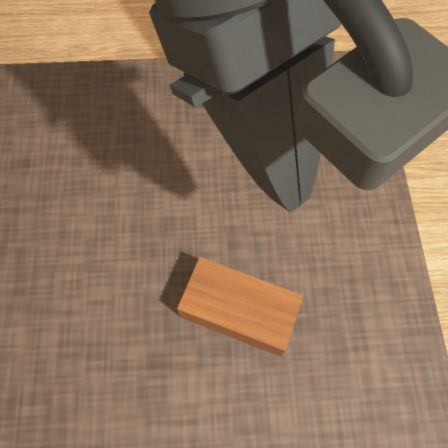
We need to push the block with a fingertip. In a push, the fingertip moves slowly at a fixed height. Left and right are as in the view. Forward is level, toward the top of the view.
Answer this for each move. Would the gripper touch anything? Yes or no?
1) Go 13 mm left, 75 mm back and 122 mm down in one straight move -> Yes
